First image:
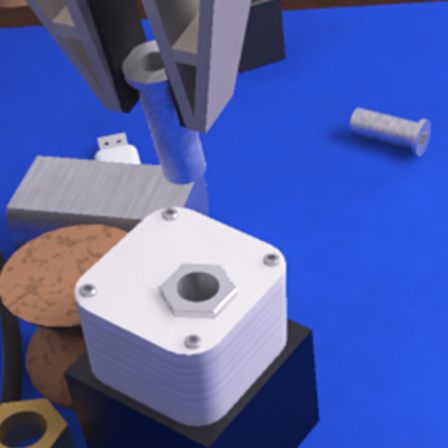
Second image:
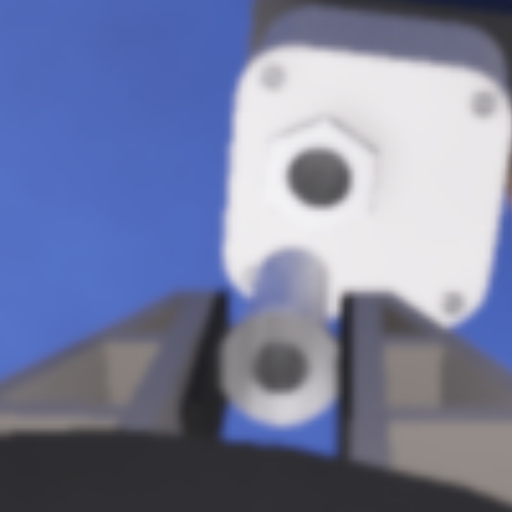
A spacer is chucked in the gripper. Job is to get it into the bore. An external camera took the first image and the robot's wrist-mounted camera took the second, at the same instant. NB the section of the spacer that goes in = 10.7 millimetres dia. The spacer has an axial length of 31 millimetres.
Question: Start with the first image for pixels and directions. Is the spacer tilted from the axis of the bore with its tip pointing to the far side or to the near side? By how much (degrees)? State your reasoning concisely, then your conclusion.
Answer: Tip at (184, 169)
30 mm back along its center line: (155, 65)
If it were straight, that would be at (172, 57)
The difference has a component of 5.2 px to the near side
At about 2.62 px/mm, that's 5.2 / 2.62 = 2.0 mm
Its tail end leans asin(2.0 / 30) = 4° that way, so its tip points to the far side
=> far side, 4°

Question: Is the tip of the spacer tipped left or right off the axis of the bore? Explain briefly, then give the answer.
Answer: Tip at (184, 169)
30 mm back along its center line: (155, 65)
If it were straight, that would be at (172, 57)
The difference has a component of 17.9 px left
At about 4.52 px/mm, that's 17.9 / 4.52 = 4.0 mm
Its tail end leans asin(4.0 / 30) = 8° that way, so its tip points right
=> right

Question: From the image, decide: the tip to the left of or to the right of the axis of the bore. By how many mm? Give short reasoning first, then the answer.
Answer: Tip at (184, 169), bore at (197, 286)
Gap along the axis ≈ 38.9 mm
Pushed straight in, it lands at (196, 286)
Its miss has a component of 0.9 px left
Scale that way ≈ 3.67 px/mm
Offset = 0.9 / 3.67 = 0.2 mm
=> left, 0.2 mm

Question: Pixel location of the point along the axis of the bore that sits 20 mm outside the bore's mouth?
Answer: (191, 229)

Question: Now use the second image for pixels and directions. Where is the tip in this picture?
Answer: (293, 281)

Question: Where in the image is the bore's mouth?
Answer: (319, 178)

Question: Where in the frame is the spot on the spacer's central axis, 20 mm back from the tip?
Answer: (285, 333)

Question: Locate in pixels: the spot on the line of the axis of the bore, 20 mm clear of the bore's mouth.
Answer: (306, 226)

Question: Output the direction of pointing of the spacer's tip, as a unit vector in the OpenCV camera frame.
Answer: [0.00, -0.23, 0.97]

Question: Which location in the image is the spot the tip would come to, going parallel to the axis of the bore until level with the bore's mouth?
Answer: (321, 178)

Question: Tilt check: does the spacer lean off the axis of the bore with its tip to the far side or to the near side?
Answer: far side
